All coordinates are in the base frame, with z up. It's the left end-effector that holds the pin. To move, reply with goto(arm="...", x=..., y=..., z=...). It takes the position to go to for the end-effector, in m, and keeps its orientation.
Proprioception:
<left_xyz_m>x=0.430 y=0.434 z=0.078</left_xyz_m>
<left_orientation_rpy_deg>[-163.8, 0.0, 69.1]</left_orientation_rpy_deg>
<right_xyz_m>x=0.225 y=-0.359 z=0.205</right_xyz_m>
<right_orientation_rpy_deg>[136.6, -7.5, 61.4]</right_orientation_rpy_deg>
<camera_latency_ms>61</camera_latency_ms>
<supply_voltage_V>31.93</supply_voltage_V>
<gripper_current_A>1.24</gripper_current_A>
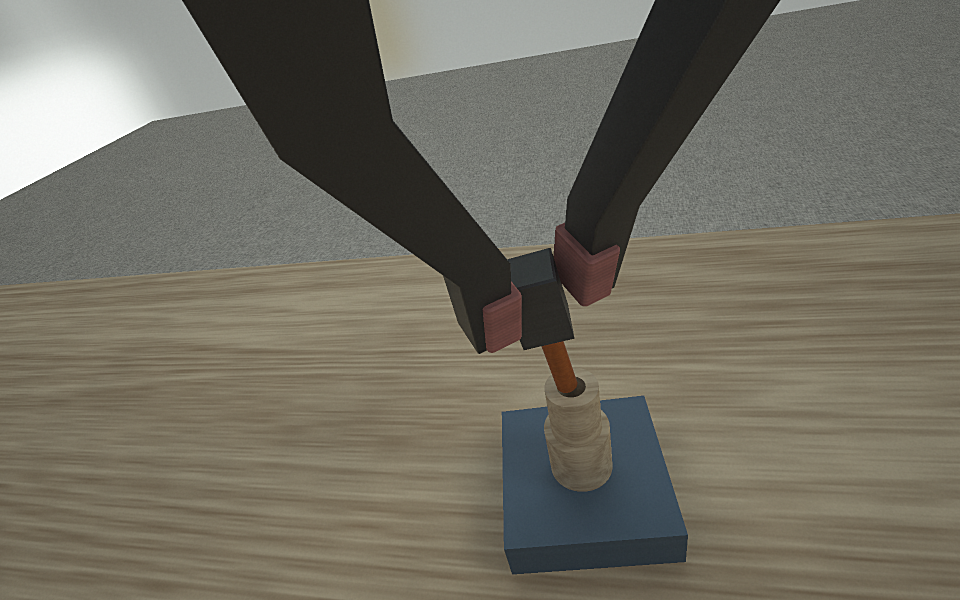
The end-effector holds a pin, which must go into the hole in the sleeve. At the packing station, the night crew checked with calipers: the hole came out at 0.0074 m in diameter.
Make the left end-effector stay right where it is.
goto(arm="left", x=0.430, y=0.434, z=0.078)
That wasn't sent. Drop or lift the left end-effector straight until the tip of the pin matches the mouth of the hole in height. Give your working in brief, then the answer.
Now at x=0.430 y=0.434 z=0.078
Move by x=0.000 y=0.000 z=-0.002
x: 0.430 + 0.000 = 0.430
y: 0.434 + 0.000 = 0.434
z: 0.078 - 0.002 = 0.076
=> goto(arm="left", x=0.430, y=0.434, z=0.076)
